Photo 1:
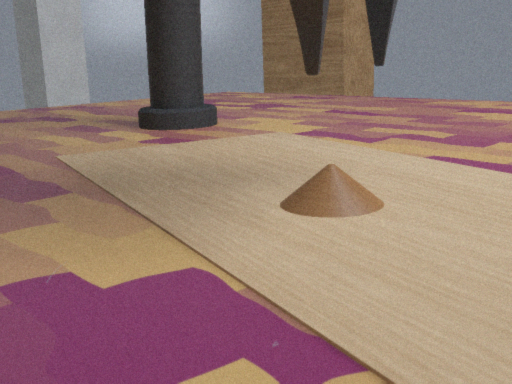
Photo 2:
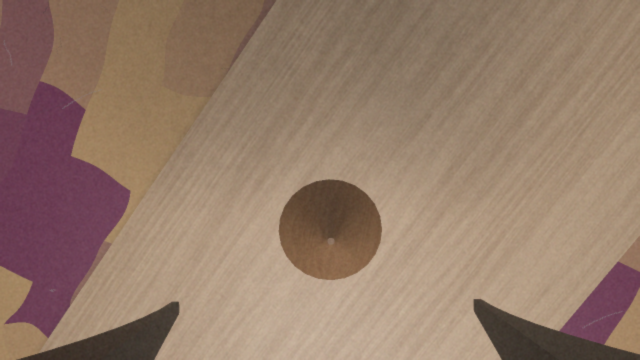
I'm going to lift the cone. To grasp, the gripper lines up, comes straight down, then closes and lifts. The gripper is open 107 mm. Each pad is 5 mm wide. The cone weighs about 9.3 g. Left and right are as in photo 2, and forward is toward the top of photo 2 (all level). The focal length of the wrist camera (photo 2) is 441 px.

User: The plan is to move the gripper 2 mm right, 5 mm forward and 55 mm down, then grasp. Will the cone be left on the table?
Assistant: Yes
